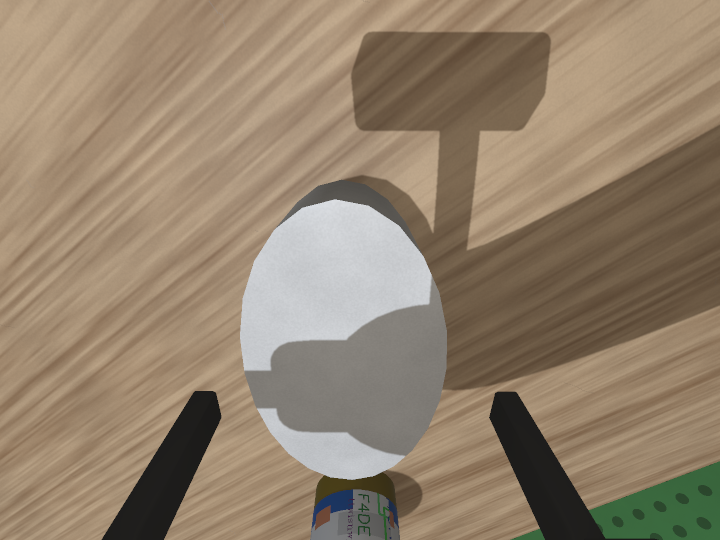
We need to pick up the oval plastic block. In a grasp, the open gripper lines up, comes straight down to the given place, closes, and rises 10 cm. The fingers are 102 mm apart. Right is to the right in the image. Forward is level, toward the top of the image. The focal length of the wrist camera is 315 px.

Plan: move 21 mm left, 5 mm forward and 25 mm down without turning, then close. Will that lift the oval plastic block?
No.
